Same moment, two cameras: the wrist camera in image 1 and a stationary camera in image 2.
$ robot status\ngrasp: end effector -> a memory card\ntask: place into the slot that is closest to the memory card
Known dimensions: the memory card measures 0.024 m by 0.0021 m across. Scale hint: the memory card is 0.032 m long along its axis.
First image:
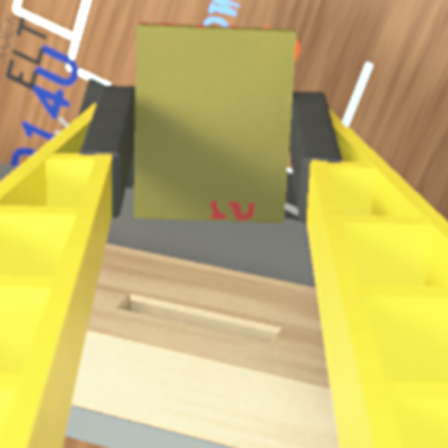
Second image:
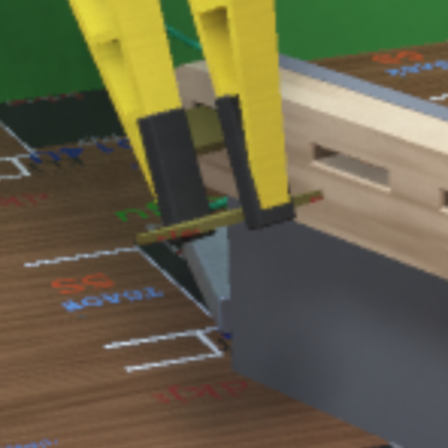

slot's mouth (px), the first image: [198, 318]
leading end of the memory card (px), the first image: [209, 218]
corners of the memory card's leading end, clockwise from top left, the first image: [134, 212], [283, 218], [283, 224], [133, 218]
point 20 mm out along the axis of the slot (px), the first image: [201, 205]
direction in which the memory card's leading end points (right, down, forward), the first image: [-0.05, 0.95, 0.31]
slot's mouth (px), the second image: [348, 166]
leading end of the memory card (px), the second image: [290, 201]
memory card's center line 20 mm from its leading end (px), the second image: [214, 221]
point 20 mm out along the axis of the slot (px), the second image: [274, 187]
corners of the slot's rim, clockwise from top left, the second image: [310, 145], [387, 172], [387, 189], [311, 161]
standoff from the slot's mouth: 15.9 mm
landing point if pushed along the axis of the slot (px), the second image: [349, 184]
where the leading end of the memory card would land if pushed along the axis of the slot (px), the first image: [206, 305]
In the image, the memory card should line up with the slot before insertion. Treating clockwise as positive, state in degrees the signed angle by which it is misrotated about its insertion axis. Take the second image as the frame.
-21°
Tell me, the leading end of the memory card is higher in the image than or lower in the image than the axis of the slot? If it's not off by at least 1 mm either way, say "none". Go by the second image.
lower
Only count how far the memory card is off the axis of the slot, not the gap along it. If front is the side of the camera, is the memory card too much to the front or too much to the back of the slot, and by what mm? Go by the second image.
Too much to the back, 1.4 mm.
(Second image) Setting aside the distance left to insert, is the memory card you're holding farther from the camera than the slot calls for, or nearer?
Farther
